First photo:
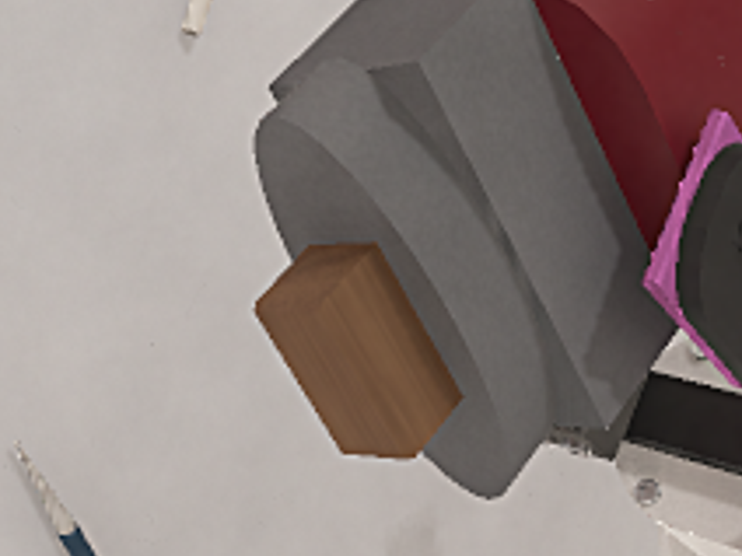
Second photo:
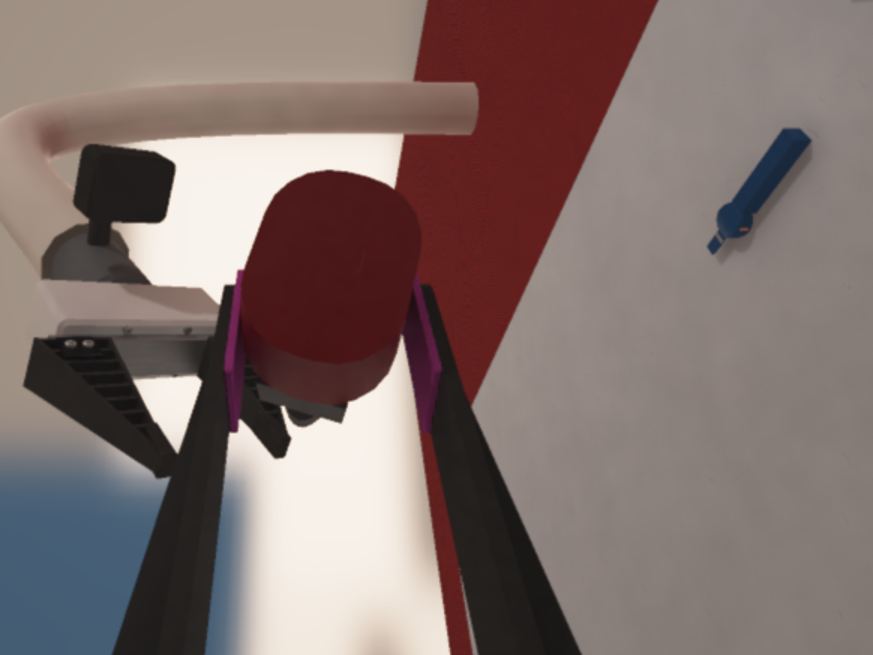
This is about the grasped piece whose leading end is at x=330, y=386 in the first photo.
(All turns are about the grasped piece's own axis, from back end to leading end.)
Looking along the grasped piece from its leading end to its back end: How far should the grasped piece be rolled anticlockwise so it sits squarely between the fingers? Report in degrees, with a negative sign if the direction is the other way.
-16

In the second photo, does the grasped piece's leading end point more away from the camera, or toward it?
away

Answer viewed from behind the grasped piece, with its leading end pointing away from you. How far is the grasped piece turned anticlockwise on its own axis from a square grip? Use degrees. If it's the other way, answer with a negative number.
-16

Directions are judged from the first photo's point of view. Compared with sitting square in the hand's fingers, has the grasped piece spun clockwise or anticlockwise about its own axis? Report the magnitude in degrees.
anticlockwise, 16°

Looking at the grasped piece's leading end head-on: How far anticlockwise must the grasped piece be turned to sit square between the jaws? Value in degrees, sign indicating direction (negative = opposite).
-16
